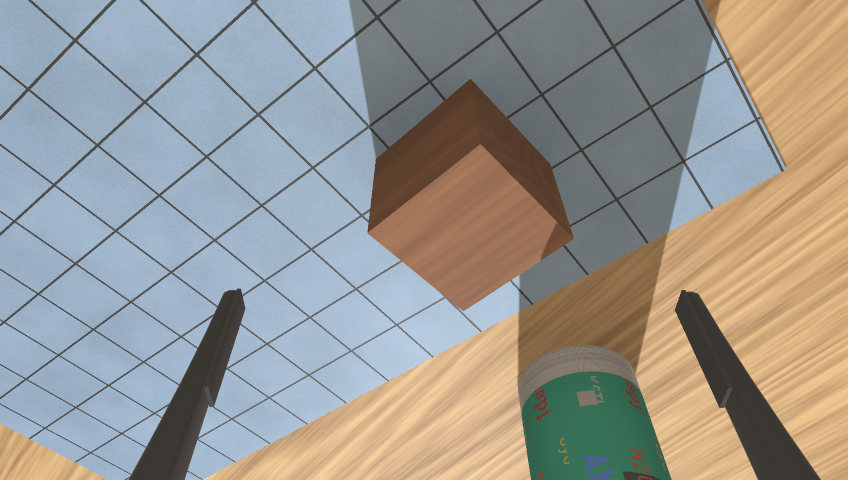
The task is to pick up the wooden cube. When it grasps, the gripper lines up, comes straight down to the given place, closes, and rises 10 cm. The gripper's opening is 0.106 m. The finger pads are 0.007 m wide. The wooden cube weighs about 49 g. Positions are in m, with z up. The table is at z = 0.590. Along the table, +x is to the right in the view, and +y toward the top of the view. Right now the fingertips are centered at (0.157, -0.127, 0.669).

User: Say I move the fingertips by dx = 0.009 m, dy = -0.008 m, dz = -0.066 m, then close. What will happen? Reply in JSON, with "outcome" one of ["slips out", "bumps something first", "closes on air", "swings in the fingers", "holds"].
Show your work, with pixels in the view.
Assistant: Open fingertips: (320, 181) and (637, 182)
Their height above the table: 0.013 m
Way in: clear.
The fingers overlap it by 0.031 m from their tips.
Width at the pads: 0.060 m
Once gripped, the pads press on it head-on.
Weight: about 49 g
Center of mass: (466, 195), 0.001 m horizontally from the middle of where it's gripped
The pads can hold that.
Answer: {"outcome": "holds"}
